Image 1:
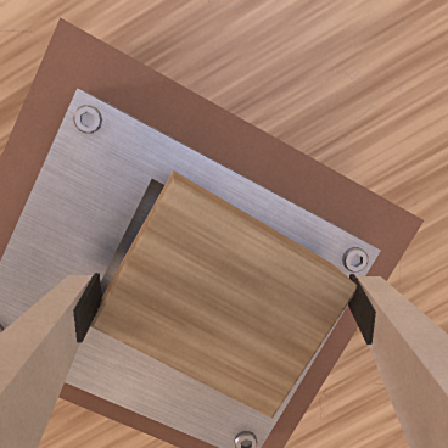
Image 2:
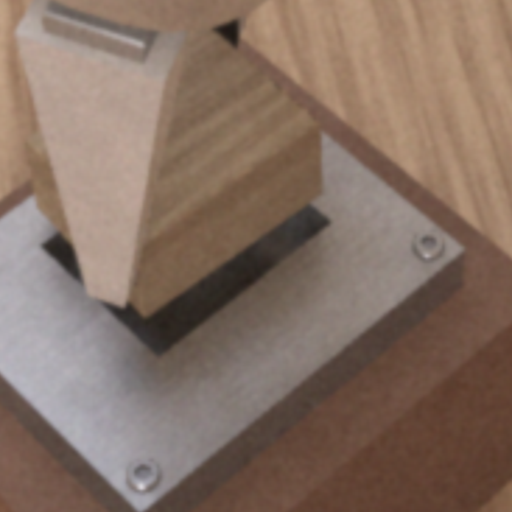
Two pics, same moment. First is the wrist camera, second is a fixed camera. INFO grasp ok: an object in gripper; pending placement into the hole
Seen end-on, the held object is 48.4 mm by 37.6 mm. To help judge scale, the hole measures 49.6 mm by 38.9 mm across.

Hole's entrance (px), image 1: (201, 282)
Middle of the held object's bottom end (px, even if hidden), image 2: (180, 203)
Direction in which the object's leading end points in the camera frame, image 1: [-0.08, -0.25, 0.96]
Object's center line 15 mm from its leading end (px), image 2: (175, 159)
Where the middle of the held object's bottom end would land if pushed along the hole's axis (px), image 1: (216, 273)
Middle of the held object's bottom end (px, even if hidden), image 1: (217, 278)
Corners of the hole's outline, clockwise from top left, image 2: (39, 245), (212, 120), (332, 222), (158, 357)
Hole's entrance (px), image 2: (186, 234)
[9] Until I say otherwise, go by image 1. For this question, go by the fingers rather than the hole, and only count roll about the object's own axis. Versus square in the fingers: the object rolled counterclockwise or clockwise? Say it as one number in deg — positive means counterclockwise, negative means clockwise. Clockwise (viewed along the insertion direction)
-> -31
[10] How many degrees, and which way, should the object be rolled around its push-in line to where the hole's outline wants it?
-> 3° counterclockwise.
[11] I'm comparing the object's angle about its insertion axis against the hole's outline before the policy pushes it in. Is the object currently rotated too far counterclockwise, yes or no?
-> No.
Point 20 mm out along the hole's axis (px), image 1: (205, 306)
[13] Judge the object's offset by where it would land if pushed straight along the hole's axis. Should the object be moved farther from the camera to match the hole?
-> Yes
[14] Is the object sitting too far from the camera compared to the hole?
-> No
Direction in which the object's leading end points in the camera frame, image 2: [0.04, 0.67, 0.74]
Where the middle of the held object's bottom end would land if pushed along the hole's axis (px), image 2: (181, 216)
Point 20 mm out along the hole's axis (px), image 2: (181, 177)
